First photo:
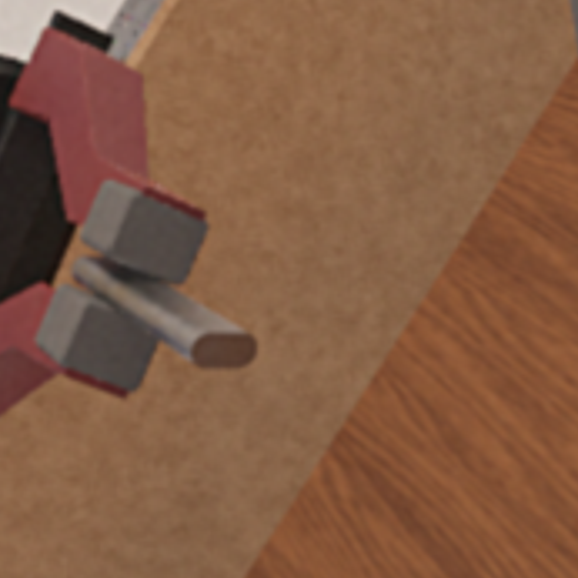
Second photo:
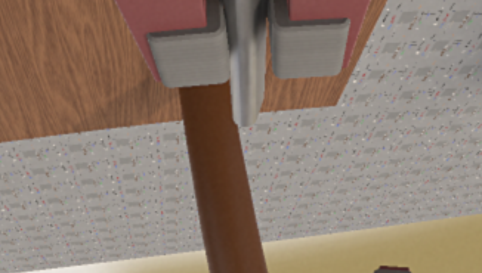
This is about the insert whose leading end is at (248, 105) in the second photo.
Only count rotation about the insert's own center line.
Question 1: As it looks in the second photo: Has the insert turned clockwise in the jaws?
yes

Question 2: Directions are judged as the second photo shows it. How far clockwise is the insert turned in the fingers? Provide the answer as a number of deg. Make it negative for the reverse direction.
21

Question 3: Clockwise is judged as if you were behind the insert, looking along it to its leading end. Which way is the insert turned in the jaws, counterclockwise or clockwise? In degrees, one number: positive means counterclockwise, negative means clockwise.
-21

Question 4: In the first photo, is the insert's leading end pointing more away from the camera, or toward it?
toward

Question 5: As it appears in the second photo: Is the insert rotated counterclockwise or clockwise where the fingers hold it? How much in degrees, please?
clockwise, 21°
